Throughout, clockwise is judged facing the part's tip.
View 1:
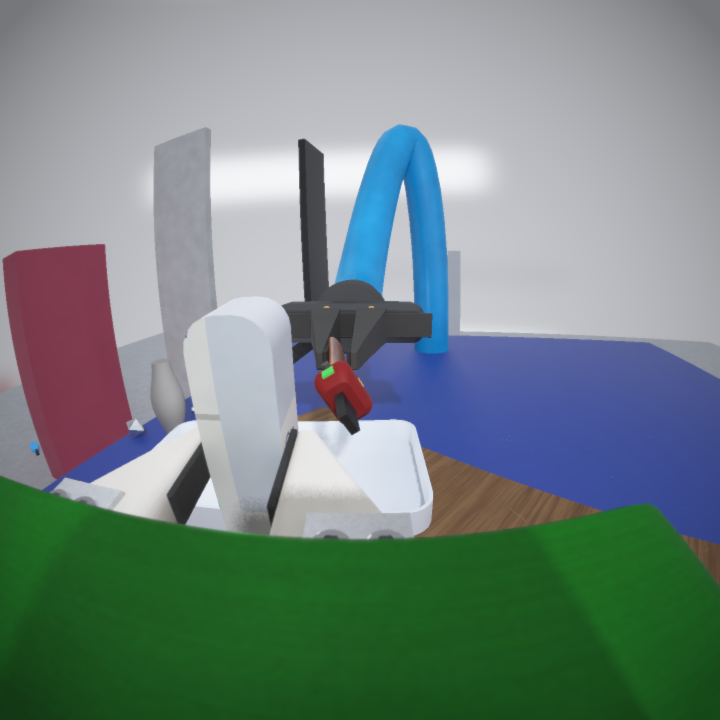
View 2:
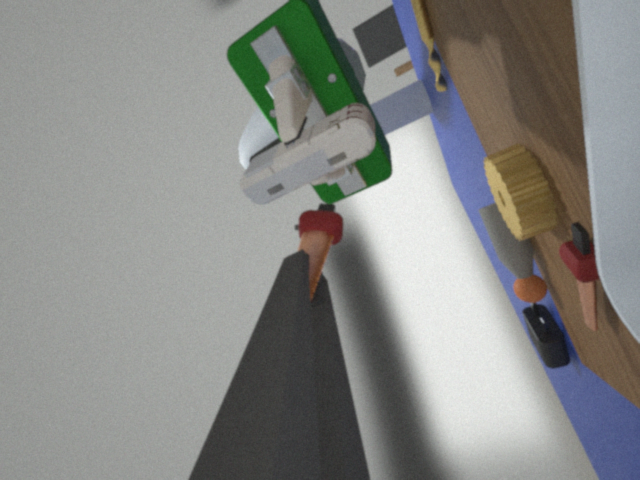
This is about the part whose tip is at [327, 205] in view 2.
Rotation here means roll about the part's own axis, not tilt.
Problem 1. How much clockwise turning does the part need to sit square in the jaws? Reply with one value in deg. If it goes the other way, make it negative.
31
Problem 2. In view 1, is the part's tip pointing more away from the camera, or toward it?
toward
